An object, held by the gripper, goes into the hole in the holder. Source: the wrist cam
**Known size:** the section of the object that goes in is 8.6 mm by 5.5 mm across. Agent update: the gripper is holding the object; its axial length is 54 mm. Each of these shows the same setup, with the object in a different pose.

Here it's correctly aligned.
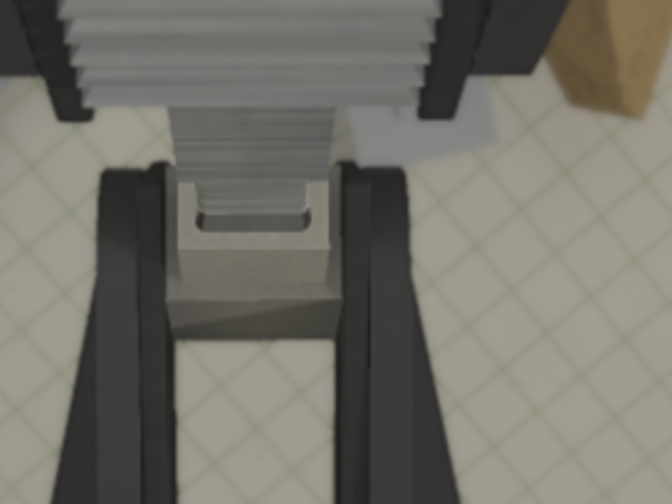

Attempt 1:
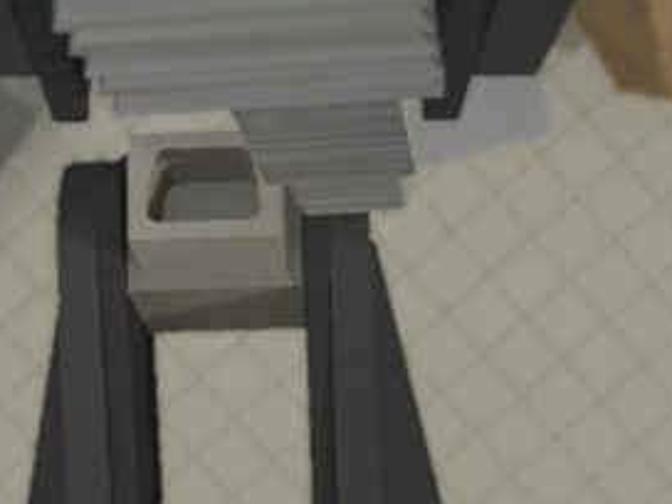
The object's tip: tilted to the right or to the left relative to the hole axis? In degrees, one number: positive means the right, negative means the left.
5
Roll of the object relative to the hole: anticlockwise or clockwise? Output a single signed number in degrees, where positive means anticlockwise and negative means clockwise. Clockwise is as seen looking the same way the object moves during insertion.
0
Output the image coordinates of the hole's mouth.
[202, 183]
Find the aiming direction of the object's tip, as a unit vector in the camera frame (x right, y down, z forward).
[0.15, 0.19, 0.97]
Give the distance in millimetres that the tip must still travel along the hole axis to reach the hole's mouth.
3 mm

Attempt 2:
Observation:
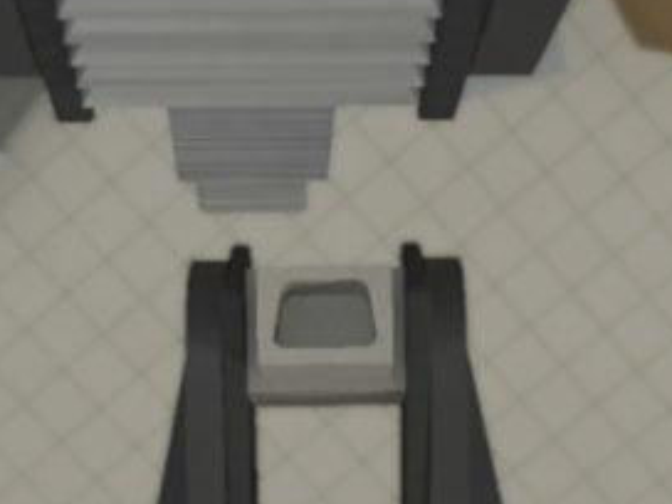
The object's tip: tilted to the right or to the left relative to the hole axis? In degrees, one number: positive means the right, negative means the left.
-3
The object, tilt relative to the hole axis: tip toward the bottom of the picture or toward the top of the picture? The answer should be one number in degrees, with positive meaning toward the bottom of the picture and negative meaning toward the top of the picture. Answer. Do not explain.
6
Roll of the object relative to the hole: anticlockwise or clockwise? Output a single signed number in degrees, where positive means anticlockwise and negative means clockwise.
0
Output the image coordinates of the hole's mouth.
[324, 313]
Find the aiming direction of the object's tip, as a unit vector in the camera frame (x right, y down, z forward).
[-0.01, 0.20, 0.98]
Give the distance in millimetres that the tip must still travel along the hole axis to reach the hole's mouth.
Can't tell exactly when looking along the axis: probably 10 to 26 mm. A look from the side would help.

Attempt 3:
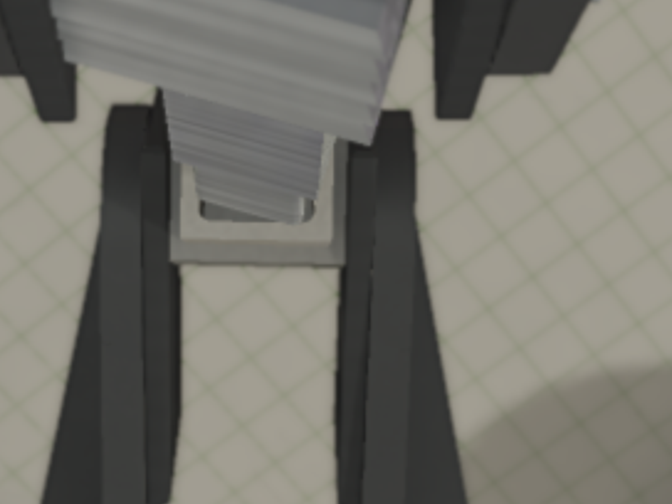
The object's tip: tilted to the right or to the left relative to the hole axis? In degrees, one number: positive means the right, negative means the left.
-1
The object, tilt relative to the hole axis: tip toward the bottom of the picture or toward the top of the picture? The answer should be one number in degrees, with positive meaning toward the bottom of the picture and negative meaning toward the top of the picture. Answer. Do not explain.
14
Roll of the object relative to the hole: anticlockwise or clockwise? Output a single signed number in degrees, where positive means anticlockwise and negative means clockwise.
-15
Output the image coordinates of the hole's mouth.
[257, 183]
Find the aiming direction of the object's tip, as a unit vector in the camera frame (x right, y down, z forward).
[-0.01, 0.20, 0.98]
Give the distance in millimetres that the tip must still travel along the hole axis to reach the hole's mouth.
Can't tell exactly when looking along the axis: probably 0 to 7 mm. A look from the side would help.

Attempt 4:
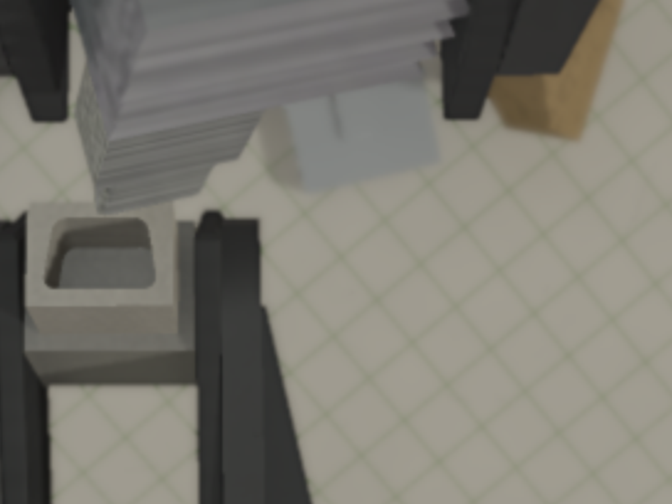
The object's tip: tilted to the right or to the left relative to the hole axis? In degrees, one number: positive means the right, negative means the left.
-10
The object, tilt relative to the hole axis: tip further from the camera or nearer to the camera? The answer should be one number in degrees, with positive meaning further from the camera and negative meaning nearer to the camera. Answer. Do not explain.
3
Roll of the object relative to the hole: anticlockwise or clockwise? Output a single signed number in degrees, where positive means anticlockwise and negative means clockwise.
15
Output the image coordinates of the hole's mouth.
[100, 253]
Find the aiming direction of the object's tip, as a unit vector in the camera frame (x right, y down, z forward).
[-0.19, 0.18, 0.96]
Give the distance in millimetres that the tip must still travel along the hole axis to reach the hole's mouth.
9 mm

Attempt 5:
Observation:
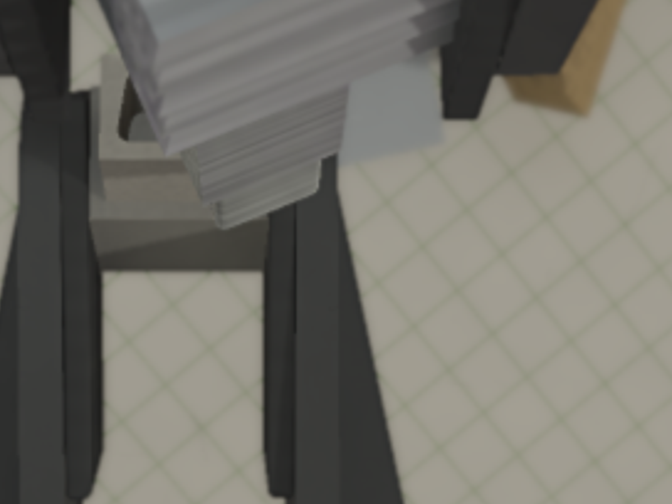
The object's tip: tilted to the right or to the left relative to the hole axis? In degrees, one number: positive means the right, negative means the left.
1
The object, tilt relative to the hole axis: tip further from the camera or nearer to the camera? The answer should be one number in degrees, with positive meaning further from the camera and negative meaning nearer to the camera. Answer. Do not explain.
1
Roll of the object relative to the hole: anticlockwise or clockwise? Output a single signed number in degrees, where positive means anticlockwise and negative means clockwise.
23
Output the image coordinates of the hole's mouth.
[176, 105]
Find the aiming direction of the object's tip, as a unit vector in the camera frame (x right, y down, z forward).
[-0.01, 0.20, 0.98]
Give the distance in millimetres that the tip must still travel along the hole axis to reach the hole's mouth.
0 mm

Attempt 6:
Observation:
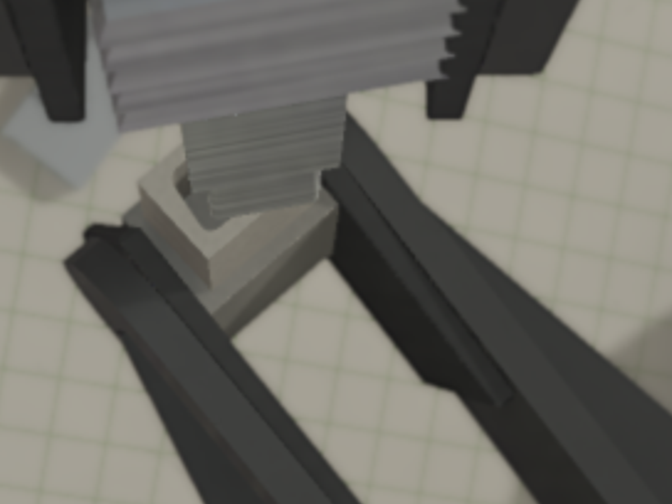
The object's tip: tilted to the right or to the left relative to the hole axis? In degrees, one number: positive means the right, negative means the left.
0
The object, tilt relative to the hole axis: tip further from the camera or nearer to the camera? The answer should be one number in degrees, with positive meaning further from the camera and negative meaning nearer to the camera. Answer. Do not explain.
0
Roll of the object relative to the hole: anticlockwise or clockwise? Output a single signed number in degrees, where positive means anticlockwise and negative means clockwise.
-31
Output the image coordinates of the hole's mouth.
[227, 172]
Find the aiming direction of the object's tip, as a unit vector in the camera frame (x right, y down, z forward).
[0.00, 0.19, 0.98]
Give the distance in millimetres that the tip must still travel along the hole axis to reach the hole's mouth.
6 mm

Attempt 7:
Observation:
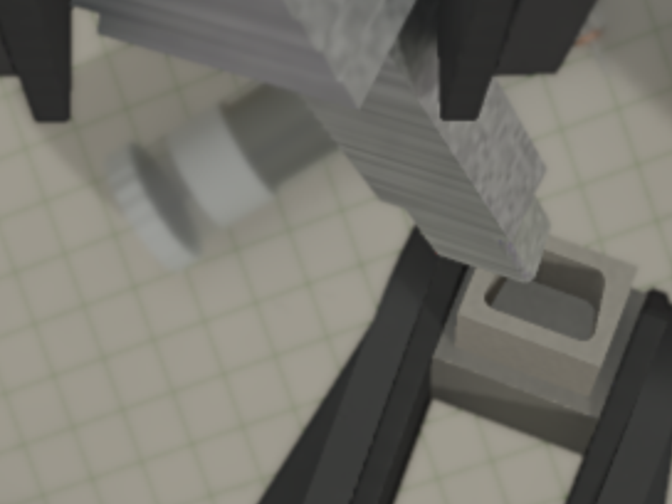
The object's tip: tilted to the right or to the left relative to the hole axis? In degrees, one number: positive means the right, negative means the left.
20
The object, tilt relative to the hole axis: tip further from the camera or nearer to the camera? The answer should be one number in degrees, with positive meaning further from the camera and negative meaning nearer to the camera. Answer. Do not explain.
-4
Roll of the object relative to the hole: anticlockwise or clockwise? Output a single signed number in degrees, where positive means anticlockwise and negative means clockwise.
-5
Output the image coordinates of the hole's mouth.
[548, 290]
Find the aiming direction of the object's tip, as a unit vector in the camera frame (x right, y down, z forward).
[0.39, 0.35, 0.85]
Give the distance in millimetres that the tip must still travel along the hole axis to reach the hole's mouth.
9 mm
